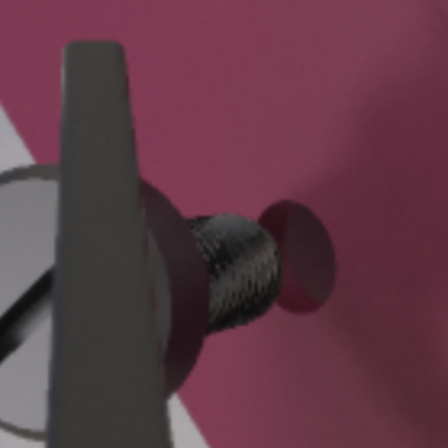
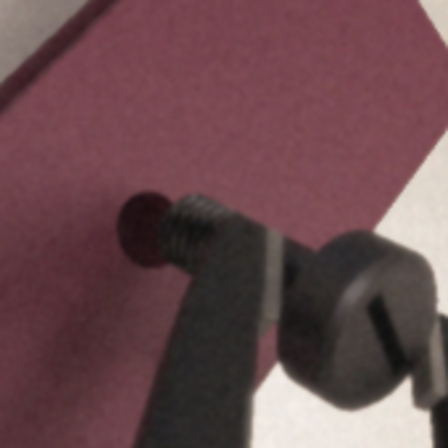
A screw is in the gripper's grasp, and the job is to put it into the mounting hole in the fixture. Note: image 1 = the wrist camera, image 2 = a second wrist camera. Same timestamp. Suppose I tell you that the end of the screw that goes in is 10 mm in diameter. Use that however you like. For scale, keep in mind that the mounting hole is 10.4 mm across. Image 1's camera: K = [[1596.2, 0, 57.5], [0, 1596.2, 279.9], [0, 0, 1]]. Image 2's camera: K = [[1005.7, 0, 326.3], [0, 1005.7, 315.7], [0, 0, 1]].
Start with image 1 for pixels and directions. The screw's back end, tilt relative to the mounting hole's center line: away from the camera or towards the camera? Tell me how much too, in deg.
25.4° towards
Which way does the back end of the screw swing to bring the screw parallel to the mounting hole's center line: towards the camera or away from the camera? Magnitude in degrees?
25.4° away
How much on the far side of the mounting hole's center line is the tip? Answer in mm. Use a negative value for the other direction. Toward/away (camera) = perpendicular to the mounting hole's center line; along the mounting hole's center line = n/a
-1
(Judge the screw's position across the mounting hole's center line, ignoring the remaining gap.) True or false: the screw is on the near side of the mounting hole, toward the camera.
True
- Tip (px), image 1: (232, 270)
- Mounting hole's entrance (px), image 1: (292, 257)
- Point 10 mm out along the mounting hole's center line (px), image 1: (210, 279)
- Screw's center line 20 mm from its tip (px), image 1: (128, 288)
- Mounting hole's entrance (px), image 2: (151, 230)
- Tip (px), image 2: (186, 229)
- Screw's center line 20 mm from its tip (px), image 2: (296, 287)
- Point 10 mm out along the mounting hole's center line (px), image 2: (192, 224)
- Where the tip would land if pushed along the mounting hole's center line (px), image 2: (154, 234)
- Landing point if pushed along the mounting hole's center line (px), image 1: (296, 253)
